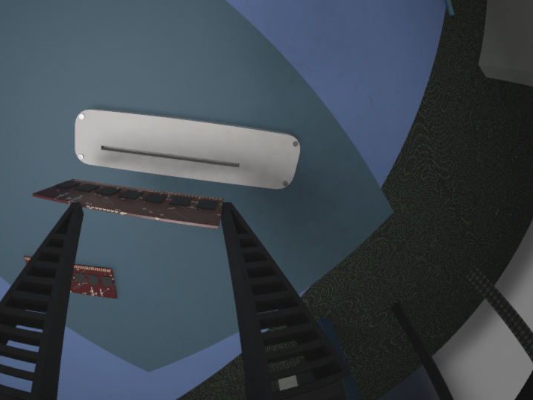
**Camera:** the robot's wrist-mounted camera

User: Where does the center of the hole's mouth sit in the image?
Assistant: (169, 156)
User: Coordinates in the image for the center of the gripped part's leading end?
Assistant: (141, 189)
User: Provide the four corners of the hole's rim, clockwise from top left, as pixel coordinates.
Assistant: (103, 146), (237, 163), (237, 167), (102, 149)
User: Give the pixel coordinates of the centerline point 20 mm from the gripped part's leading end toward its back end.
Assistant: (129, 198)
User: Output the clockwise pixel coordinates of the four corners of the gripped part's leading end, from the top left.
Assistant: (76, 179), (219, 198), (219, 200), (76, 181)
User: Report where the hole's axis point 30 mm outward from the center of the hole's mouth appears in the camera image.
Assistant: (166, 171)
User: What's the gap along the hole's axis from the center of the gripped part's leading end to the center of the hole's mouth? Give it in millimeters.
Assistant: 33.8 mm
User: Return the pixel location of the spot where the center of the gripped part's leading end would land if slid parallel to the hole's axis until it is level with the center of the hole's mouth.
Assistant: (149, 170)
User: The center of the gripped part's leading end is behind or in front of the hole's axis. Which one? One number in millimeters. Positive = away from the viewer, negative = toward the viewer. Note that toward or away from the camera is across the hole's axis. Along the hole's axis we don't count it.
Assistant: 14.5
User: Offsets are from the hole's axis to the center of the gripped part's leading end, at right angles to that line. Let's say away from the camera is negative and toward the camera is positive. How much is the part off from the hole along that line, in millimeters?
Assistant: -14.5 mm
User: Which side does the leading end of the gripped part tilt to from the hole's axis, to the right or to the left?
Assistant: Right
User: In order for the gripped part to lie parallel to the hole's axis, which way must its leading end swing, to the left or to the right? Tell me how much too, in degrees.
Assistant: 12° left
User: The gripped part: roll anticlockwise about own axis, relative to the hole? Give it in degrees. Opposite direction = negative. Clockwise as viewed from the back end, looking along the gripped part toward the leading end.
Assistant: 5
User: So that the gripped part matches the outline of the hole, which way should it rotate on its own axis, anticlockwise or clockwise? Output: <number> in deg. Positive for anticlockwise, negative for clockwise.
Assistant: -5
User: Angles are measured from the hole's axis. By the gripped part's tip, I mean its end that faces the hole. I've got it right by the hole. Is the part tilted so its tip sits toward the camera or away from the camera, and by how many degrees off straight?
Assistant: Tip away from the camera, 7°
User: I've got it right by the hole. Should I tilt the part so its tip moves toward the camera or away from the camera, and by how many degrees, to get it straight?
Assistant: Tip toward the camera, 7°
